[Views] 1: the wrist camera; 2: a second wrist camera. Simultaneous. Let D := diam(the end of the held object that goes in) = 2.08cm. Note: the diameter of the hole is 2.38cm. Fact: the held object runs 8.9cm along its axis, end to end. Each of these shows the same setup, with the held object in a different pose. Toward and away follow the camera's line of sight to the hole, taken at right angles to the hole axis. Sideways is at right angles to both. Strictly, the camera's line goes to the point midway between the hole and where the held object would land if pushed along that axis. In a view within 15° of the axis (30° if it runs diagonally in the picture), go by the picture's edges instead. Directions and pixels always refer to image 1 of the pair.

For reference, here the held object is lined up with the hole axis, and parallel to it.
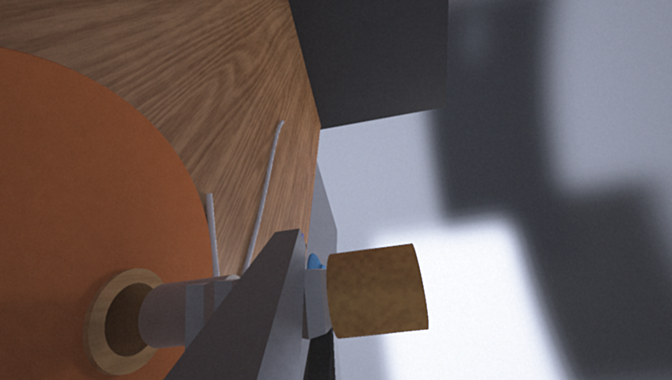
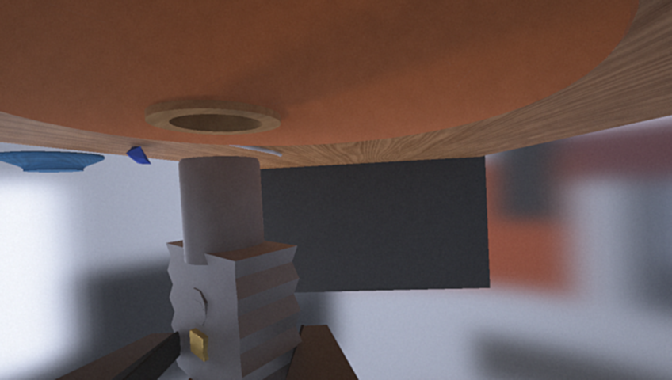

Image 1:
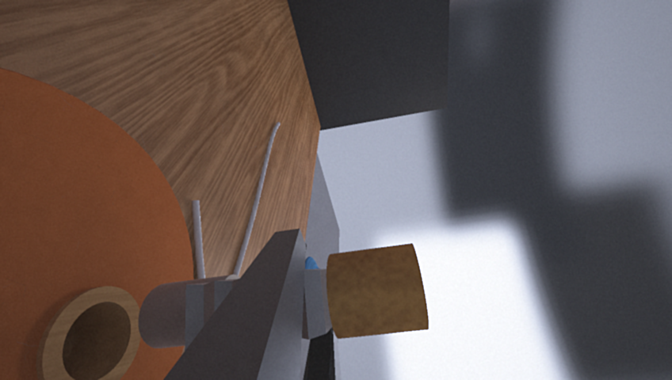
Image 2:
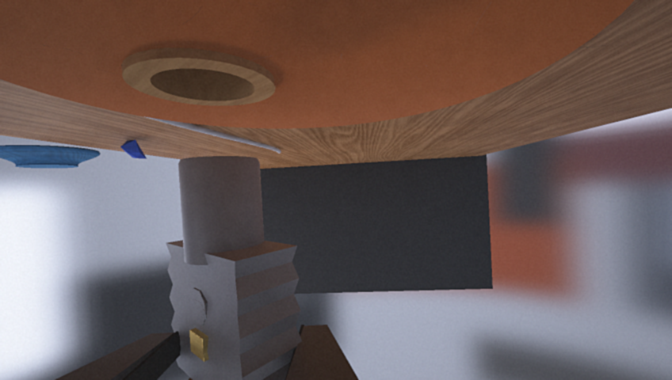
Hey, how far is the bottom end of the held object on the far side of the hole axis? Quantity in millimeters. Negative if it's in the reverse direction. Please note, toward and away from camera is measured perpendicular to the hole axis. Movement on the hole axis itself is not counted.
4.7
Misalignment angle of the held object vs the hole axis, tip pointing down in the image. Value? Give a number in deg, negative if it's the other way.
0
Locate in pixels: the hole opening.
(100, 339)
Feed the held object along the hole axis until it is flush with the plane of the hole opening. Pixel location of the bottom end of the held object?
(116, 319)
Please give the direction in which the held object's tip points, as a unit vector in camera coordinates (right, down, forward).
[-0.98, 0.15, 0.11]

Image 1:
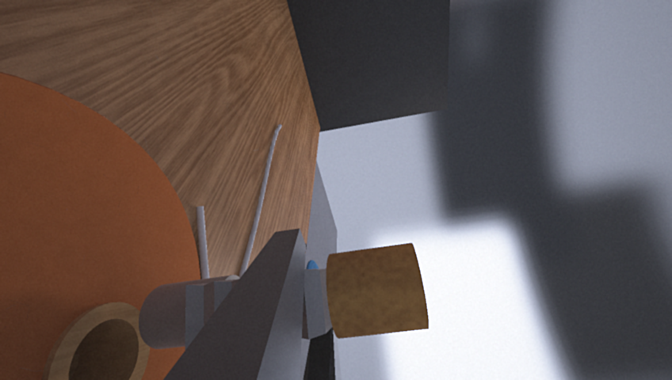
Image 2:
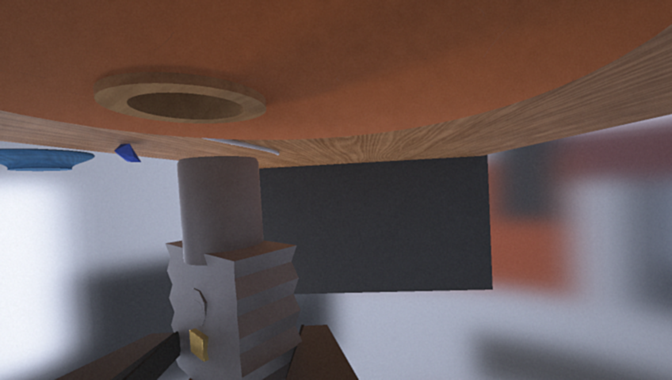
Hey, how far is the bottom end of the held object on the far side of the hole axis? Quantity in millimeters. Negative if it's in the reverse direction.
7.4
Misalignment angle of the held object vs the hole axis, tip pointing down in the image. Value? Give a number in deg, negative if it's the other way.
0
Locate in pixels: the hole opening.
(108, 359)
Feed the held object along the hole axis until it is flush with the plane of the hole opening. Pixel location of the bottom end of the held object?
(133, 318)
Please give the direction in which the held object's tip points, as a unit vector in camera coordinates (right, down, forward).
[-0.98, 0.16, 0.11]

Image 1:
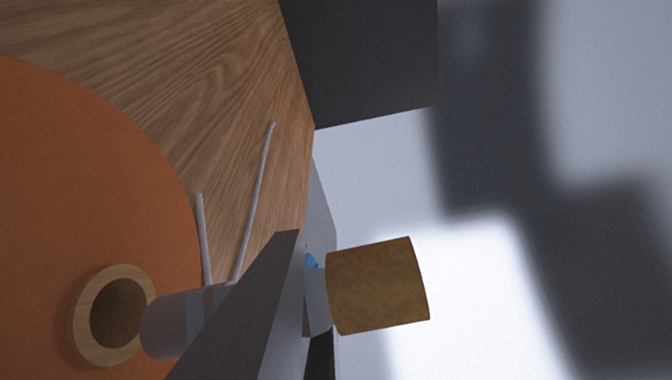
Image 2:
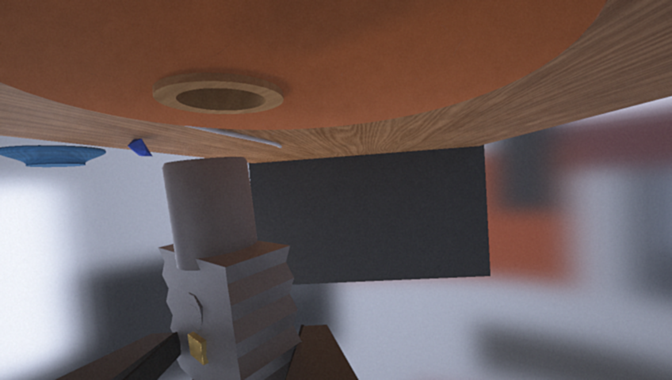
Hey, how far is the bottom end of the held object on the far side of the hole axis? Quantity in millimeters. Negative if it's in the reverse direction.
-0.7
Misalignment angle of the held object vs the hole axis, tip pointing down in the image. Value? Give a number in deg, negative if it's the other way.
3
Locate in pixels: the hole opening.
(121, 311)
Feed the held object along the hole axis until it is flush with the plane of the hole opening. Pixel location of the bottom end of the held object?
(117, 332)
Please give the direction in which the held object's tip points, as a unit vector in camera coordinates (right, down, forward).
[-0.97, 0.22, 0.10]
